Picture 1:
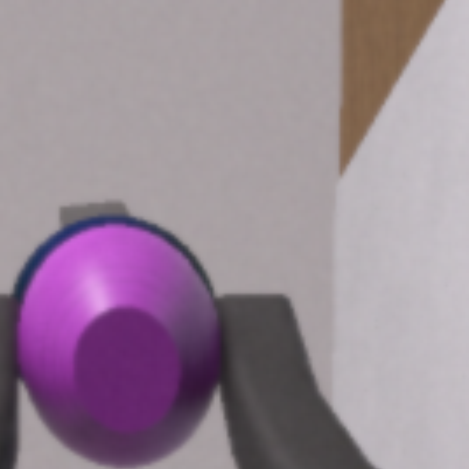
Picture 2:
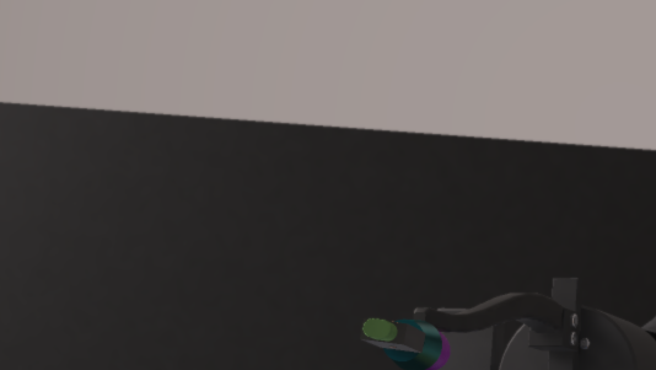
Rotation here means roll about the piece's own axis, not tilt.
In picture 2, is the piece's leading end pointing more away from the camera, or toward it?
toward

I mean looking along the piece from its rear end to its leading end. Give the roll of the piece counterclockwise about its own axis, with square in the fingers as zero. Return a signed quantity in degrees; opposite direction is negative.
6

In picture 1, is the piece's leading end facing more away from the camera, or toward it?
away

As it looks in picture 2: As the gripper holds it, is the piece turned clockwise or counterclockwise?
clockwise
